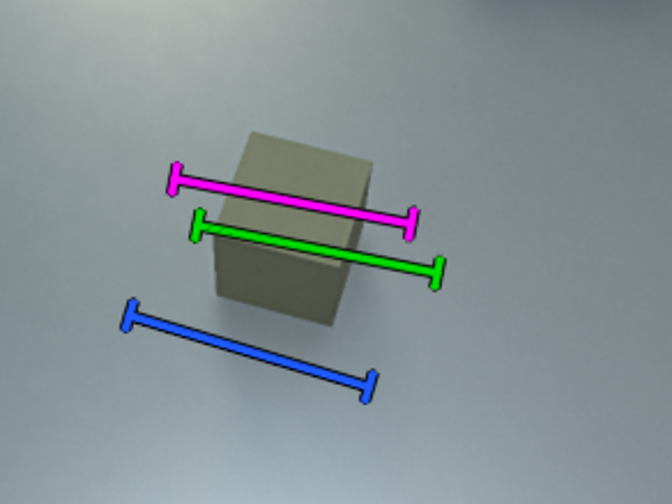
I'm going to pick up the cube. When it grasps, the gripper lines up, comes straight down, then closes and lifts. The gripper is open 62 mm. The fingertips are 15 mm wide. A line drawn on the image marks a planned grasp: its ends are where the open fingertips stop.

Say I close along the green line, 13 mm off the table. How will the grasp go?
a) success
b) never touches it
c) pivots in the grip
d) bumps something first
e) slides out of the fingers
a
